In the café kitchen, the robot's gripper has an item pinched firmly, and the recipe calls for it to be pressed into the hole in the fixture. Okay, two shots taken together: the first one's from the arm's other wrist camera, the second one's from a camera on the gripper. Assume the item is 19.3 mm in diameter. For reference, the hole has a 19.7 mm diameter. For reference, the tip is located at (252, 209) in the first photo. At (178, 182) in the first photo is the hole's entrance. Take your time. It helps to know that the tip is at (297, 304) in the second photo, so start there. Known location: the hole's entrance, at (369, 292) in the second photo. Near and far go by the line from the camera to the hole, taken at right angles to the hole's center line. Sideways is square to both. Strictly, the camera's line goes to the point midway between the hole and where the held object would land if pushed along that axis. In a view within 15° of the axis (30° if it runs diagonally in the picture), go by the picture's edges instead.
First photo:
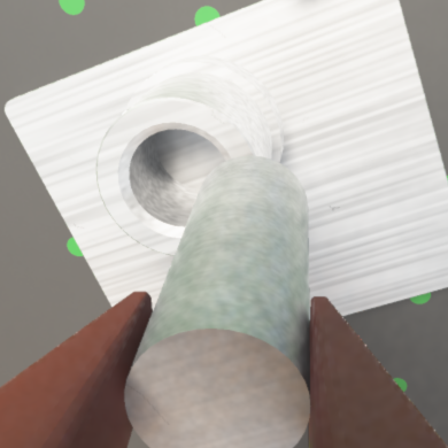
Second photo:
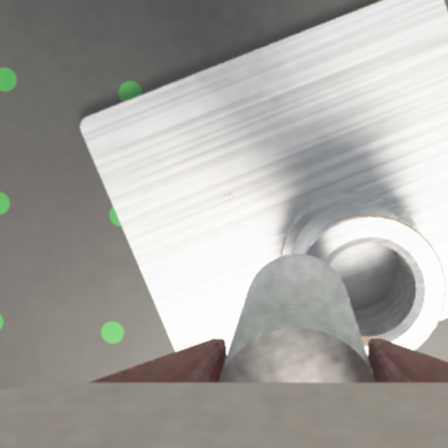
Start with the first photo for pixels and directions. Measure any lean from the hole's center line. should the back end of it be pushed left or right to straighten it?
left

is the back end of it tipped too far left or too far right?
right

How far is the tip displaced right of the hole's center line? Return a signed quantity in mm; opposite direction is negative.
14

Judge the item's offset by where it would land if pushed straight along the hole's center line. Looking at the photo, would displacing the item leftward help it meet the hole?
Yes

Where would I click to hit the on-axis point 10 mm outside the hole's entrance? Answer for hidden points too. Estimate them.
(166, 202)

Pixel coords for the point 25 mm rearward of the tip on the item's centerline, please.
(239, 280)

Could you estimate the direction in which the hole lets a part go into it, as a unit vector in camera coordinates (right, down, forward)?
[0.06, -0.46, 0.89]

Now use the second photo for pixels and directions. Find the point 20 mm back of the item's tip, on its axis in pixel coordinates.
(297, 333)

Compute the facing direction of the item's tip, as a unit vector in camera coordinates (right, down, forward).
[0.00, -0.11, 0.99]

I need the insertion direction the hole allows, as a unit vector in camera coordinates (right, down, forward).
[-0.04, -0.13, 0.99]

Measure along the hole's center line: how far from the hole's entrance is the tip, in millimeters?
11 mm

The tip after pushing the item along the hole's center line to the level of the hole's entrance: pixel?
(295, 291)

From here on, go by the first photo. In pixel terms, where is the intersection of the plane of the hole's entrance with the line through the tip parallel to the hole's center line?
(258, 187)

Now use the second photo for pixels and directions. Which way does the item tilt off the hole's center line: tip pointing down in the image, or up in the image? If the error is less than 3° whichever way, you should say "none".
none
